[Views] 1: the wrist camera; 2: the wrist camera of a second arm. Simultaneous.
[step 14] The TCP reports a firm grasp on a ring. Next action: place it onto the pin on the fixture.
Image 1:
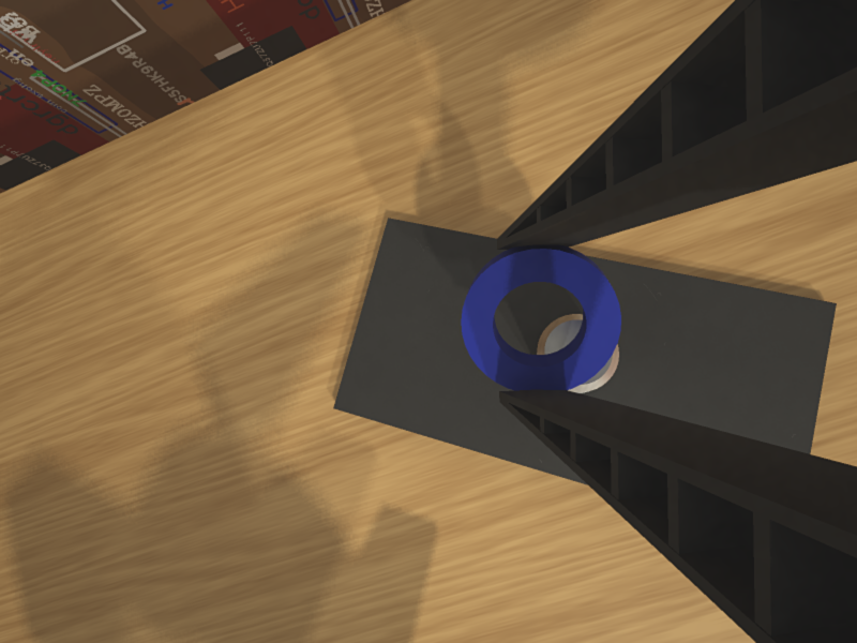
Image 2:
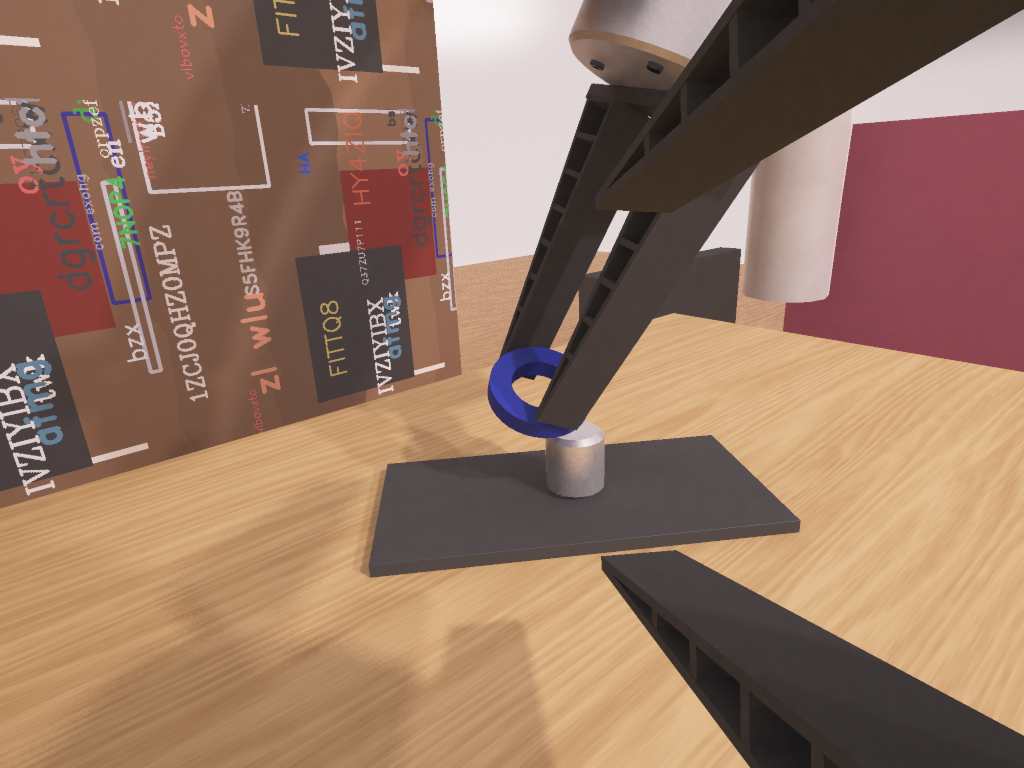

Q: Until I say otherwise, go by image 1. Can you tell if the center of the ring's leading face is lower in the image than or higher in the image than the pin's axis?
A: higher
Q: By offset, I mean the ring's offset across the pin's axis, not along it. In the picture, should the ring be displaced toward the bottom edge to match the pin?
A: Yes
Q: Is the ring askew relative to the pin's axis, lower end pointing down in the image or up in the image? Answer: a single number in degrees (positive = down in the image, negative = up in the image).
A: -30
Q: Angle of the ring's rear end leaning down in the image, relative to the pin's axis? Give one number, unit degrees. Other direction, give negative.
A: 30
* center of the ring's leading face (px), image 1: (537, 315)
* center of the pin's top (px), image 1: (578, 351)
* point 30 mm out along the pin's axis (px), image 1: (590, 337)
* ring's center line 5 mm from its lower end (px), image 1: (538, 322)
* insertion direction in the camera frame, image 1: [0.21, 0.17, 0.96]
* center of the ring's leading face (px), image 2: (538, 397)
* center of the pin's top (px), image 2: (574, 429)
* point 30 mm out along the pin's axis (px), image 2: (573, 353)
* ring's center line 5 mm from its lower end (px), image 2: (540, 388)
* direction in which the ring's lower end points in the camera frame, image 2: [-0.15, 0.67, 0.73]
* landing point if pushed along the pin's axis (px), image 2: (539, 427)
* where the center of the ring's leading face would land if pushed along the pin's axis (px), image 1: (537, 323)
